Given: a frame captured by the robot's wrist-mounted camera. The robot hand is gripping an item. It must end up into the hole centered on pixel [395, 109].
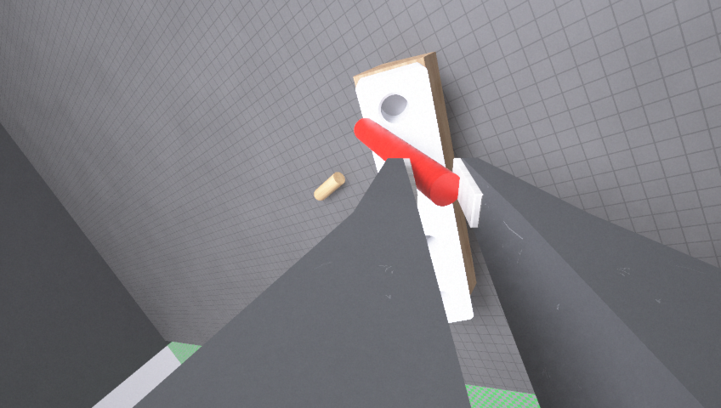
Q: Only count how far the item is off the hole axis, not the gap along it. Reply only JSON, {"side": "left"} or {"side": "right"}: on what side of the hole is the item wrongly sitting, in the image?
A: {"side": "left"}
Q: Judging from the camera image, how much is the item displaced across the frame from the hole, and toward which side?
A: 14 mm toward the left
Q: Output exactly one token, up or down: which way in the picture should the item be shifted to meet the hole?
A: up
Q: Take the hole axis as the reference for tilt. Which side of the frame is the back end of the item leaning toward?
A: Right
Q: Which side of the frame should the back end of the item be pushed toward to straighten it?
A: Left
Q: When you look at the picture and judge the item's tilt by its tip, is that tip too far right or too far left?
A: The tip is too far left.
